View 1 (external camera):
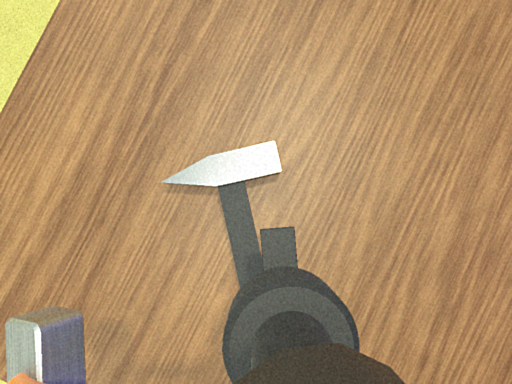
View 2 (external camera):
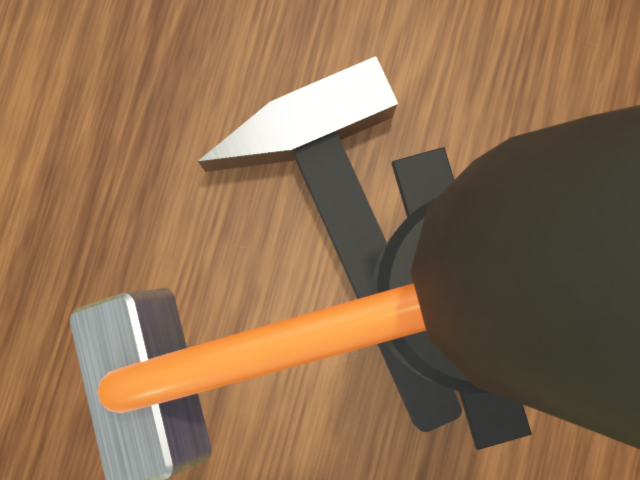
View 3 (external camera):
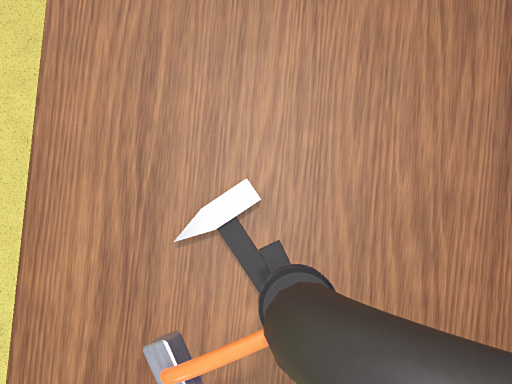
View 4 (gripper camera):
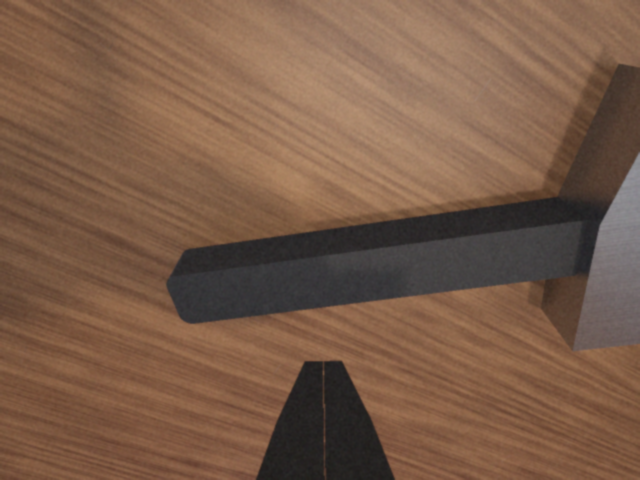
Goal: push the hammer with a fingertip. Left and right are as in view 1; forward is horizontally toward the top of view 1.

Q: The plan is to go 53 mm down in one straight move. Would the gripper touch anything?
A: Yes
